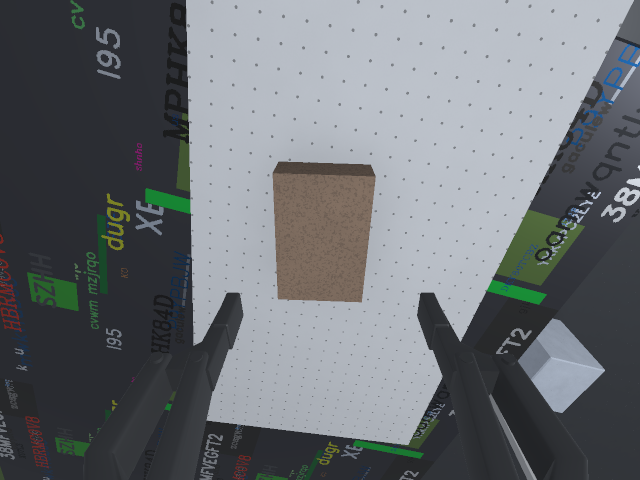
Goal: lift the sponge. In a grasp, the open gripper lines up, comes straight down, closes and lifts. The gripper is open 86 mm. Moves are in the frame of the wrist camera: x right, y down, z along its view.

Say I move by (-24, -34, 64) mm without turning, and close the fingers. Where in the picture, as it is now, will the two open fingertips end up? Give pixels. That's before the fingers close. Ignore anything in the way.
(229, 235) and (355, 235)

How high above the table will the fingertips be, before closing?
11 mm

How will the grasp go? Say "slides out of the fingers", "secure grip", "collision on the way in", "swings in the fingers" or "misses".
collision on the way in
